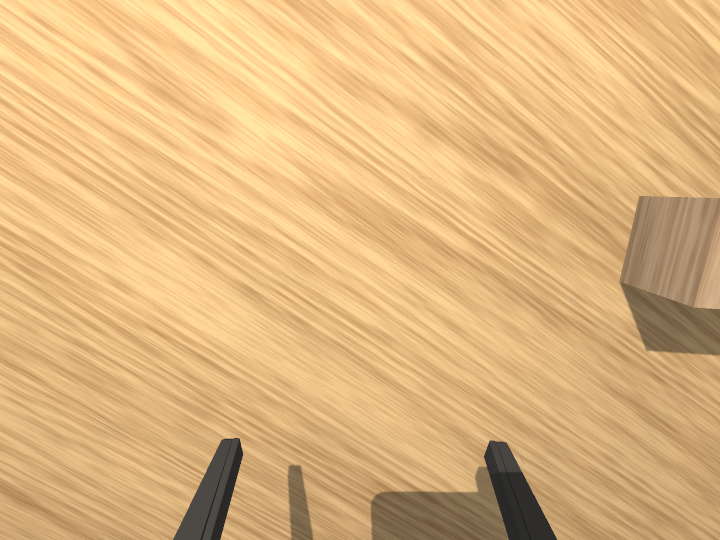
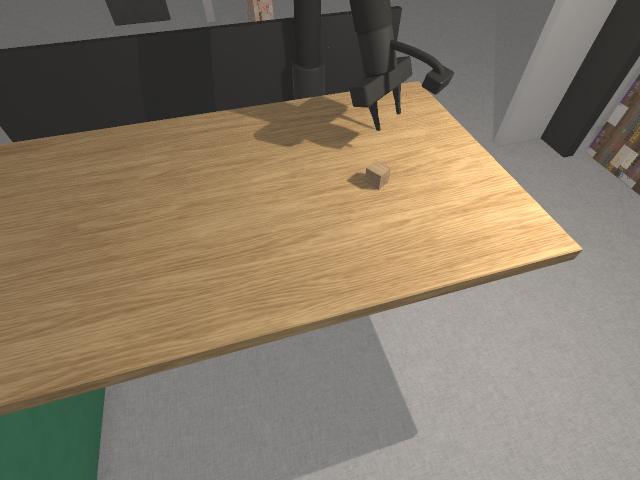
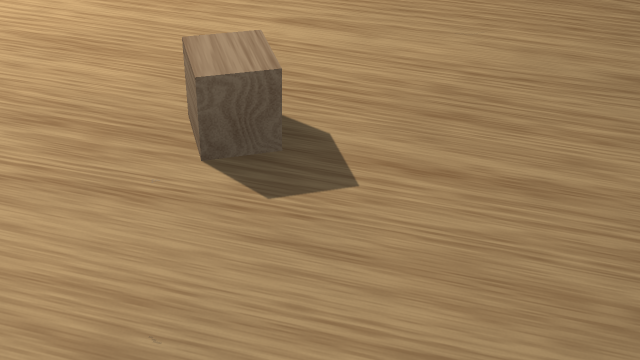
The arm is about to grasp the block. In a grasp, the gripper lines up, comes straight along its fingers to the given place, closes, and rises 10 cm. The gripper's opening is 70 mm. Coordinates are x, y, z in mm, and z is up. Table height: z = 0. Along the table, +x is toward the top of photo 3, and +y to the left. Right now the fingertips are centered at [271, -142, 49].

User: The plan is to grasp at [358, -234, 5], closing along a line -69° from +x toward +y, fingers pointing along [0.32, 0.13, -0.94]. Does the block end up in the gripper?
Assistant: Yes
